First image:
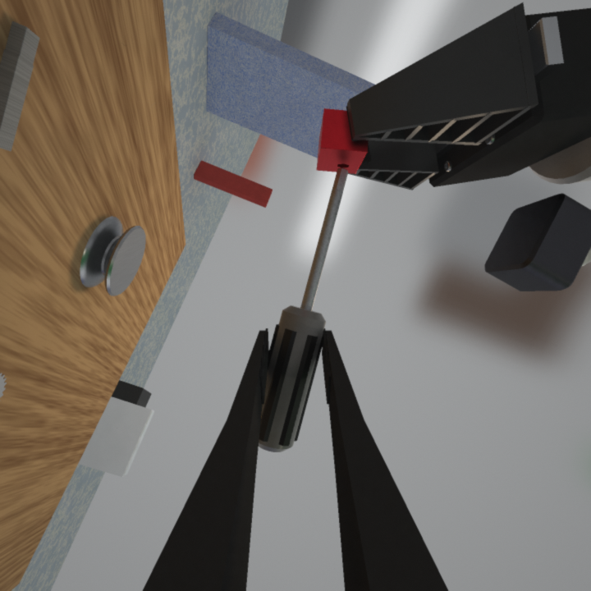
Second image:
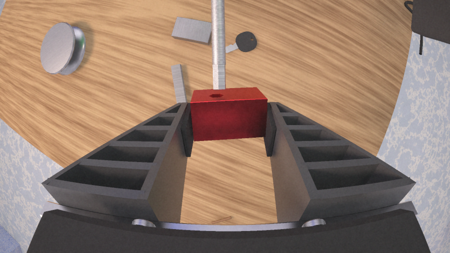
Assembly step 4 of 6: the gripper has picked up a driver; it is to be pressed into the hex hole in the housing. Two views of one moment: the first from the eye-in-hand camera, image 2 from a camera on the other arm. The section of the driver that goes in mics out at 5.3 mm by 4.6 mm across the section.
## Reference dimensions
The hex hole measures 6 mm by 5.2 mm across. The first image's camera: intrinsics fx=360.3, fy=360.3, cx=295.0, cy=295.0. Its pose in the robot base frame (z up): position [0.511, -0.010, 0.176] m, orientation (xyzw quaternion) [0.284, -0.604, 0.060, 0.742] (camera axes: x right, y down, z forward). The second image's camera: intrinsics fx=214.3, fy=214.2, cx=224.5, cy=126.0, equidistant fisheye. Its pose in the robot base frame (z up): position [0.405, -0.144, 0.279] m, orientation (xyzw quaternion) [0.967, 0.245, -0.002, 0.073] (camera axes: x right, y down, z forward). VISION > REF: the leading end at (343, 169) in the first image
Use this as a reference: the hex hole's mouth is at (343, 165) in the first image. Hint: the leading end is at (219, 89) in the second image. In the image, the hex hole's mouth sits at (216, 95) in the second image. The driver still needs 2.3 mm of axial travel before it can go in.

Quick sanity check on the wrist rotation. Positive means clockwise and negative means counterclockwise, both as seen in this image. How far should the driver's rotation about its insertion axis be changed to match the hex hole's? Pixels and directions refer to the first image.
19°
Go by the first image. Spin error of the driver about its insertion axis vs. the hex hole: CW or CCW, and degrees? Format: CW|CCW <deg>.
CCW 19
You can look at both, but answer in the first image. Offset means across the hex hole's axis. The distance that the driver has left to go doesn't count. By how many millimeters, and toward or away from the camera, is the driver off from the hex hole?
1.4 mm toward the camera.
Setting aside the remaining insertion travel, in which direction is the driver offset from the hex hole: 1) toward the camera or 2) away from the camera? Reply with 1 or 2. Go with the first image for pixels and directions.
1
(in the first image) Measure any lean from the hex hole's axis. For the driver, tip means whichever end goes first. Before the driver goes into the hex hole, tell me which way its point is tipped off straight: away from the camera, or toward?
Away
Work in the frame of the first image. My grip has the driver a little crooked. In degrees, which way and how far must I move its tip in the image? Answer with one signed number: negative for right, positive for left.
10°
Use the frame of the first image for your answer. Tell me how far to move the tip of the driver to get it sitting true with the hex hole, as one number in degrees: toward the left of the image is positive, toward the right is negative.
10°
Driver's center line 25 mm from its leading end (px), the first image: (329, 222)
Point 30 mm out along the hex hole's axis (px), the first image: (337, 230)
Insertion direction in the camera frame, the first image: [0.09, -1.00, -0.02]
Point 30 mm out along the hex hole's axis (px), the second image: (212, 19)
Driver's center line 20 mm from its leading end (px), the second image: (218, 39)
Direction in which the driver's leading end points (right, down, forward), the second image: [0.02, 0.97, 0.24]
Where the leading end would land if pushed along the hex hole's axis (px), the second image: (219, 95)
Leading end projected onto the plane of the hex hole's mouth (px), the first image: (343, 164)
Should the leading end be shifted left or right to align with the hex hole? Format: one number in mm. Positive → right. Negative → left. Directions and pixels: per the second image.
-1.4
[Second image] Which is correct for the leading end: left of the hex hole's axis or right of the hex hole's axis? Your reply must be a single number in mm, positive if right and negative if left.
1.4
